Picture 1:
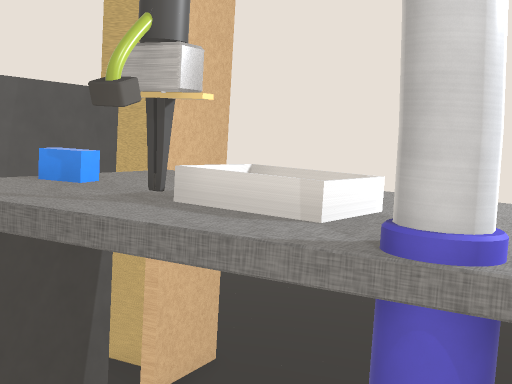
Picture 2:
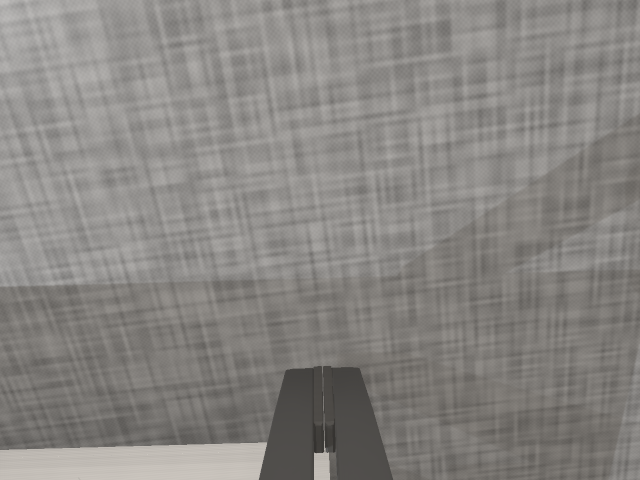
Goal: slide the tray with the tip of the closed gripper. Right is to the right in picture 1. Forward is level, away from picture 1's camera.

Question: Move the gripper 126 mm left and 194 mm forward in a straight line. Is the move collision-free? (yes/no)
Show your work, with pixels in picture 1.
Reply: Path of the gripper's tip: (156, 190) to (83, 171)
Height above the table: 13 mm to 13 mm
After 203 mm, a finger hits the plastic block at (84, 151).
Answer: no
